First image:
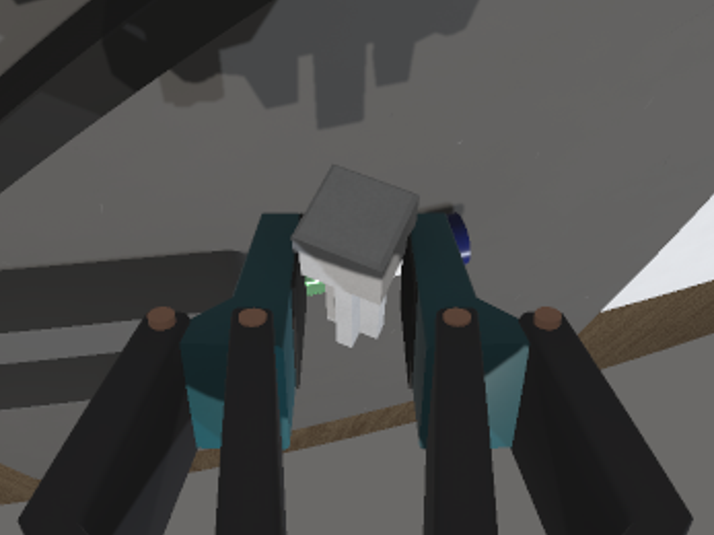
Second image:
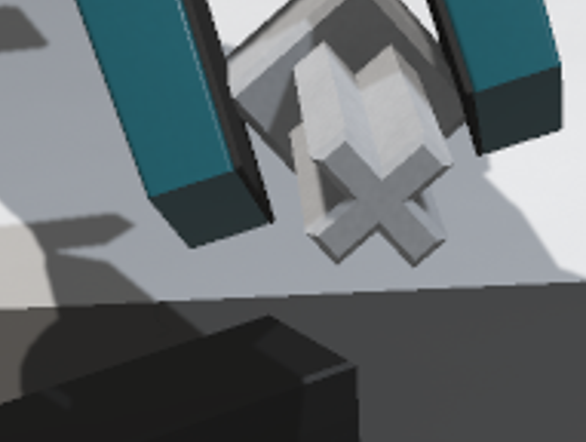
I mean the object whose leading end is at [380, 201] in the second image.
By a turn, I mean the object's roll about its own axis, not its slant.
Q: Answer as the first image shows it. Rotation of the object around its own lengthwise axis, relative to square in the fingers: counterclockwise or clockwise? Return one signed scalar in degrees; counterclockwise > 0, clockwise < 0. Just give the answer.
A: -24
